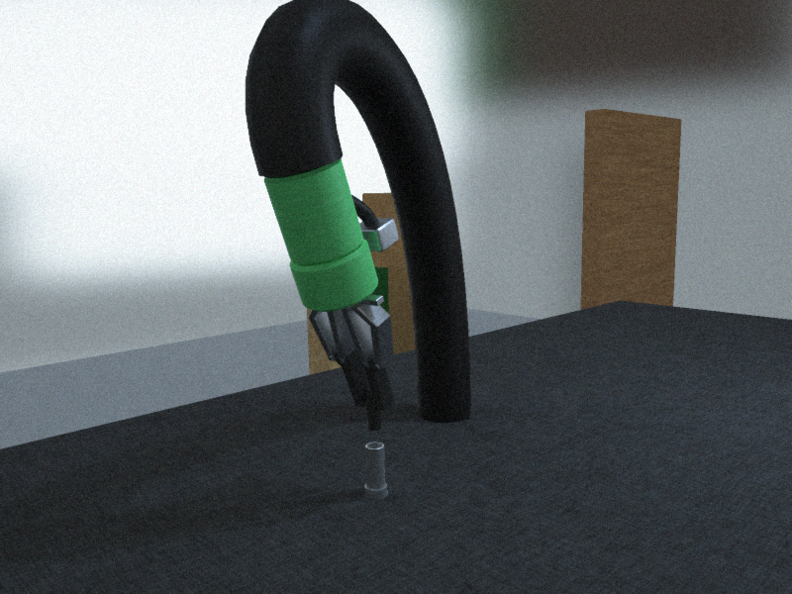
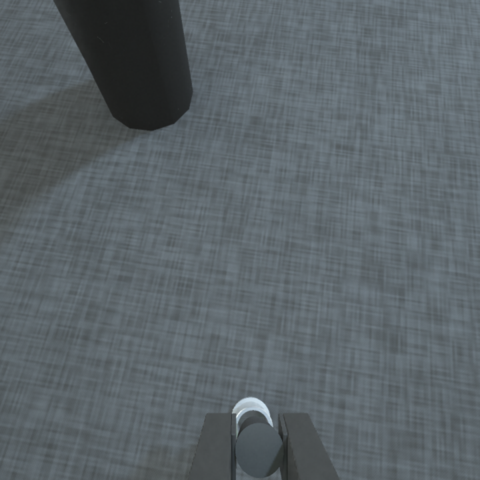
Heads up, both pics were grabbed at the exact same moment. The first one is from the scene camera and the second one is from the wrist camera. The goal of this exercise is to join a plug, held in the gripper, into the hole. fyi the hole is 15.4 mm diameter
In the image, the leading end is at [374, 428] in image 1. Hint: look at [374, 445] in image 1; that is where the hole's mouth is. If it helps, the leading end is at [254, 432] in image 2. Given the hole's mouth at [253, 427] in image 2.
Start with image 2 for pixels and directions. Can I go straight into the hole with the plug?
Yes. It's lined up and straight, so slide it straight in.
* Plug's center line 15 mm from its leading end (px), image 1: [374, 414]
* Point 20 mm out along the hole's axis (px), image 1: [374, 426]
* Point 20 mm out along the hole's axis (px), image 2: [254, 433]
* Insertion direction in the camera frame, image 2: [0.00, 0.35, 0.94]
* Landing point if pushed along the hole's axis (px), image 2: [253, 427]
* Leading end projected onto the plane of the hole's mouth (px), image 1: [374, 445]
